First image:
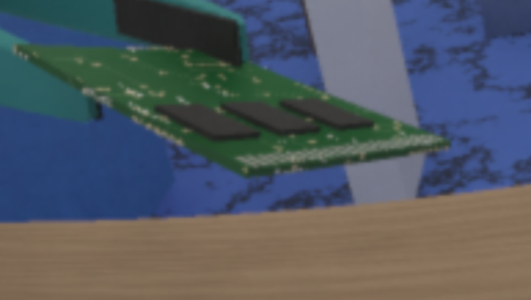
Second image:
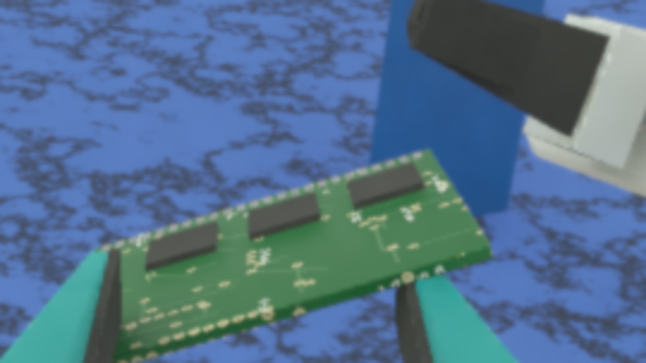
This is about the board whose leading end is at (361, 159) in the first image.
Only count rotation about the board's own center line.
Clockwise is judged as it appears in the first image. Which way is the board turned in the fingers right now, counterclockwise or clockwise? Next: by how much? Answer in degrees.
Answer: Clockwise, 17 degrees
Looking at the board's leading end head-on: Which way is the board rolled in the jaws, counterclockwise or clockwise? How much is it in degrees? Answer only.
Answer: Clockwise, 17 degrees
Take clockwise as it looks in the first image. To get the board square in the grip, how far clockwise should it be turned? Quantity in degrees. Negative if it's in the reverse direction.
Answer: -17
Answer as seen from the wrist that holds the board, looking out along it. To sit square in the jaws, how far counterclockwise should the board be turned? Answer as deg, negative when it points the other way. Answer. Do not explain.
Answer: -17
